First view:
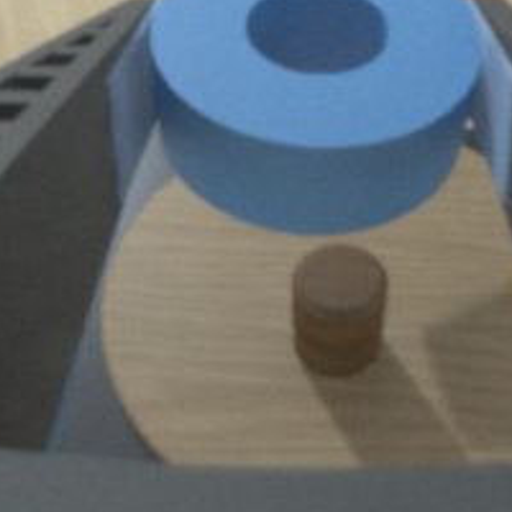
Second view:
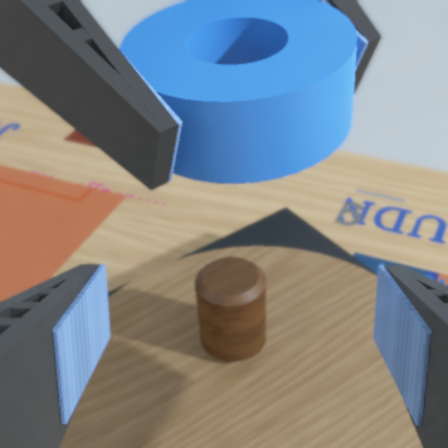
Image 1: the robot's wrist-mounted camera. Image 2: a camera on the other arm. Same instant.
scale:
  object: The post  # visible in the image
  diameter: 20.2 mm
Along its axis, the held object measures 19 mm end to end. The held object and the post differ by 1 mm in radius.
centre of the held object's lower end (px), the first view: [311, 116]
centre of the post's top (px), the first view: [340, 276]
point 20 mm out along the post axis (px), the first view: [342, 215]
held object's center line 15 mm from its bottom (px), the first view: [316, 48]
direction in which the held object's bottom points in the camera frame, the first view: [-0.05, 0.76, 0.64]
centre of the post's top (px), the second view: [230, 275]
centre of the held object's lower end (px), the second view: [242, 119]
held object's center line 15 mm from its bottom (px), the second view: [238, 58]
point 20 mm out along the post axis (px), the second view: [227, 218]
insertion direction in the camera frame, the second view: [0.03, 0.71, 0.70]
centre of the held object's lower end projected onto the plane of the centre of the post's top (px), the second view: [246, 266]
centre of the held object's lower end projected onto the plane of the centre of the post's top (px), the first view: [311, 276]

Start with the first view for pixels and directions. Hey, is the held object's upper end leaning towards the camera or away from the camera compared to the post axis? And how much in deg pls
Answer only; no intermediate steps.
0°

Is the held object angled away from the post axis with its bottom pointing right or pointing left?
left

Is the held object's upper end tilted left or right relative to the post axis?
right

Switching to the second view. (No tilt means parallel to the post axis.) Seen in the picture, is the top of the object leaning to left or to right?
left
